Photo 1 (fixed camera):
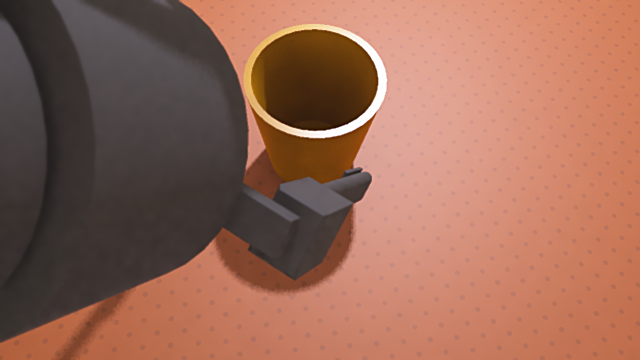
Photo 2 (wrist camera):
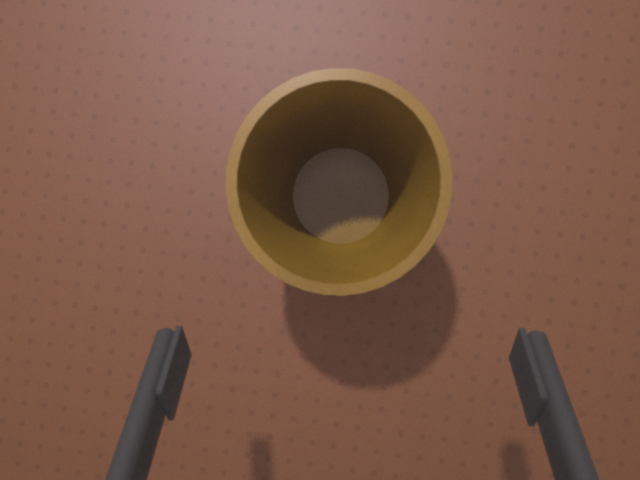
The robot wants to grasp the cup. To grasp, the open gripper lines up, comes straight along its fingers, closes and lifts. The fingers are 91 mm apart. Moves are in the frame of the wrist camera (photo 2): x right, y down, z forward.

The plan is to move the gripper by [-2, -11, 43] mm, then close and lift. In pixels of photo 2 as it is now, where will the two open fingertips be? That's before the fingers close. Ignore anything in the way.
[212, 286] and [462, 286]

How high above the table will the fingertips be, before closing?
41 mm

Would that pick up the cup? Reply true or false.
false

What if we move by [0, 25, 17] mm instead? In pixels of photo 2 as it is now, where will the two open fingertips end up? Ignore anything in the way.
[201, 407] and [492, 411]
